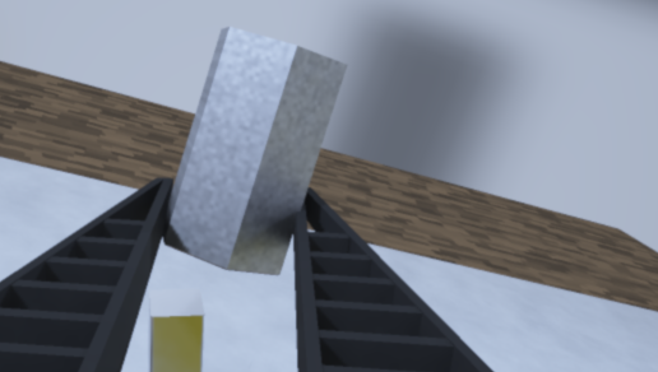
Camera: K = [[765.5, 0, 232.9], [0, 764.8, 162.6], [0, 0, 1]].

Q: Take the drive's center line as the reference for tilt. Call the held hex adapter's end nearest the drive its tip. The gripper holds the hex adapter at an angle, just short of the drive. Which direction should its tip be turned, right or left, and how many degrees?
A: Right, 15 degrees
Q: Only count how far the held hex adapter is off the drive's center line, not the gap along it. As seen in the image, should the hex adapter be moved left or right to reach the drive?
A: Left
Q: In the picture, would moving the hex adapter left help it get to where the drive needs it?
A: Yes
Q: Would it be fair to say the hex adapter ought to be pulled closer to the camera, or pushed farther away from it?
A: pushed
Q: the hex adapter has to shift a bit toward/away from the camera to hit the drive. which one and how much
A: away, 4.1 mm
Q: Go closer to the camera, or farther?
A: Farther.
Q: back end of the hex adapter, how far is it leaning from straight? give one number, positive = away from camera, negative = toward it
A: +14°
